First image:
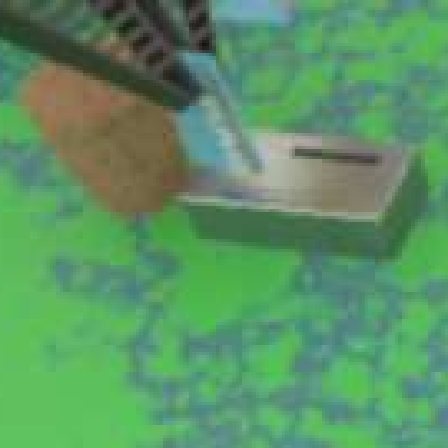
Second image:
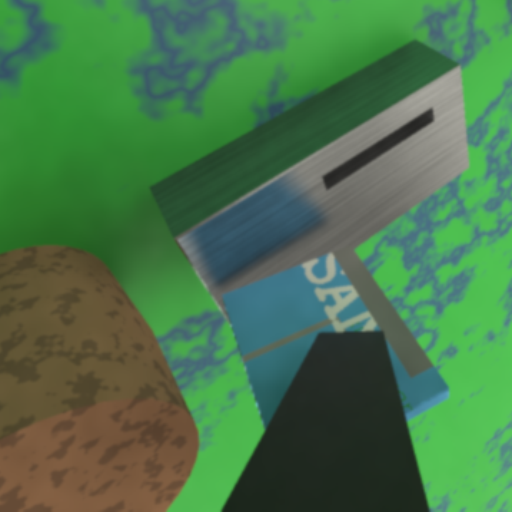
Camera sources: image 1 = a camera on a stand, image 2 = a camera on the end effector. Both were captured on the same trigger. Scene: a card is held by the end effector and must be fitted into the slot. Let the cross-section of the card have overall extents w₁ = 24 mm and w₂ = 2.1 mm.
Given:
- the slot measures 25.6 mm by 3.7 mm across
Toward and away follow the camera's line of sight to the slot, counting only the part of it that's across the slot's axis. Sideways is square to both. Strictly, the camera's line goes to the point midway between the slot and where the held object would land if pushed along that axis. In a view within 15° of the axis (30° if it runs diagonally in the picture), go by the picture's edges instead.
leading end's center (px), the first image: [230, 167]
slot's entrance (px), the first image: [335, 156]
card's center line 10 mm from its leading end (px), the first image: [214, 133]
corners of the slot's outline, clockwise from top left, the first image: [294, 147], [381, 156], [376, 165], [289, 156]
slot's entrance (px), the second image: [381, 147]
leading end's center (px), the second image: [289, 272]
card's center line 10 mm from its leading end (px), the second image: [310, 312]
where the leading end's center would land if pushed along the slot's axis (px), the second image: [282, 261]
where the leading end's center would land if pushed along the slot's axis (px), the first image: [235, 176]
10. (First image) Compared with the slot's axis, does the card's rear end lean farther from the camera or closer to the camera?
farther
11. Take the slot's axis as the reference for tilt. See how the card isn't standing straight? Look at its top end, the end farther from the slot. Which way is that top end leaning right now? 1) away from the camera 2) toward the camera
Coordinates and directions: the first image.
1
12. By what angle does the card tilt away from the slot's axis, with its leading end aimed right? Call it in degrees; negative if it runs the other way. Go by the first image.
0.6
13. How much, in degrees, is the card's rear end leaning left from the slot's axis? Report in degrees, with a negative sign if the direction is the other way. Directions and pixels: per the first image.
0.6
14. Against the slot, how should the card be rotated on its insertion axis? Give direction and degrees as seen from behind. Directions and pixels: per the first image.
Anticlockwise 12.9°
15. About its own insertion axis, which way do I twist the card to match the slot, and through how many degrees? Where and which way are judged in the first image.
Counterclockwise, through 12.9 degrees.
